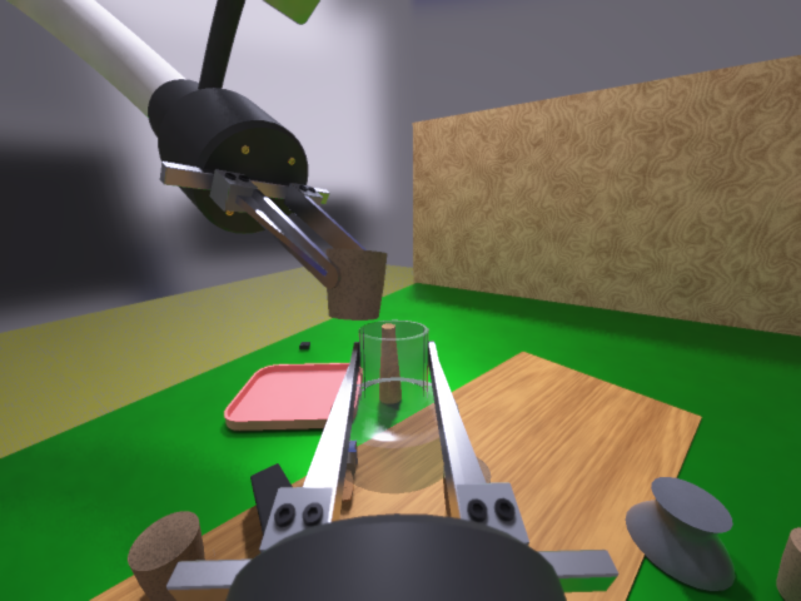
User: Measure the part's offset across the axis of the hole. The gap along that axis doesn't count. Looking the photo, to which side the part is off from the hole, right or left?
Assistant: Left

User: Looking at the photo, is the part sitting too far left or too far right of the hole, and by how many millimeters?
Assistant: Too far left, 22.0 mm

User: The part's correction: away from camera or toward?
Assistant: Toward the camera.

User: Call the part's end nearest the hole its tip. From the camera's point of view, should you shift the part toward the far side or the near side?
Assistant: The near side

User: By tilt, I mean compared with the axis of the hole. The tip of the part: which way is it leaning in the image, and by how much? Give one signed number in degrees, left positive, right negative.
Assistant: 4°

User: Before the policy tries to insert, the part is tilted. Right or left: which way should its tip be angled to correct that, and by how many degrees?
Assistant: Right, 4 degrees

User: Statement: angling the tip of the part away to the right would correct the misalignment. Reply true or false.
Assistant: true

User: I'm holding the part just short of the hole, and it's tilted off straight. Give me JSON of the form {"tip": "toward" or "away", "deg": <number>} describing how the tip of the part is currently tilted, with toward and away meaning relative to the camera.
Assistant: {"tip": "toward", "deg": 6}

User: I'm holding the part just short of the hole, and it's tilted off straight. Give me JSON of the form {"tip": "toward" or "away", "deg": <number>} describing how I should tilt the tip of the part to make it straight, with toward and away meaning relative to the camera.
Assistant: {"tip": "away", "deg": 6}
